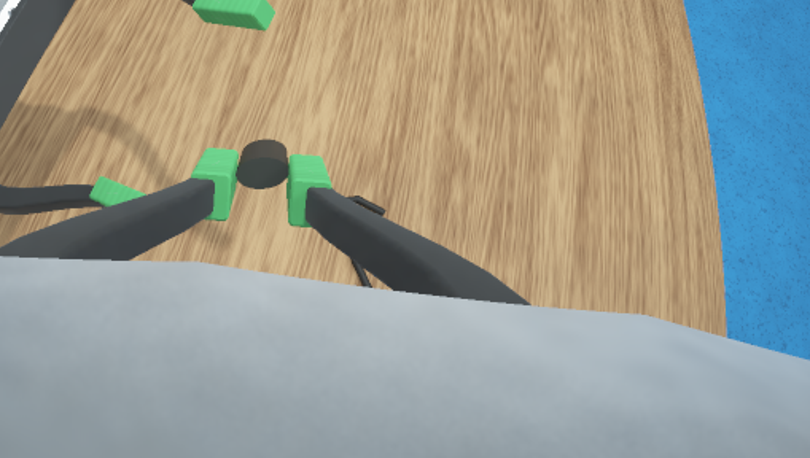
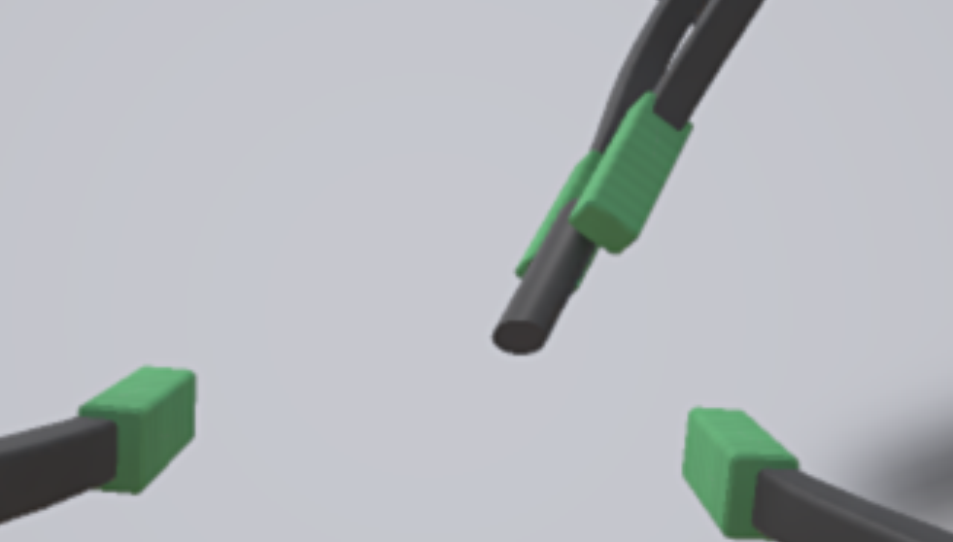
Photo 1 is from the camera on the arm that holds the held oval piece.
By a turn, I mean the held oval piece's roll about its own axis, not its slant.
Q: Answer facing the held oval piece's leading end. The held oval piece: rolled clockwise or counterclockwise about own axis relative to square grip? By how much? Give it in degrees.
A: 9.9° clockwise
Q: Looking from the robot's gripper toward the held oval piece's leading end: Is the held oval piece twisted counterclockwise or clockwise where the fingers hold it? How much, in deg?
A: 9.9° counterclockwise
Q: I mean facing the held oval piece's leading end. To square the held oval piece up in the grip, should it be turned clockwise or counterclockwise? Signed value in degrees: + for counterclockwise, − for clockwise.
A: 9.9
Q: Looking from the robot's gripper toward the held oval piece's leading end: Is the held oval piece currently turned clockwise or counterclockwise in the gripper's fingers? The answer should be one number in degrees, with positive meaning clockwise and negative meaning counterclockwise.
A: -9.9
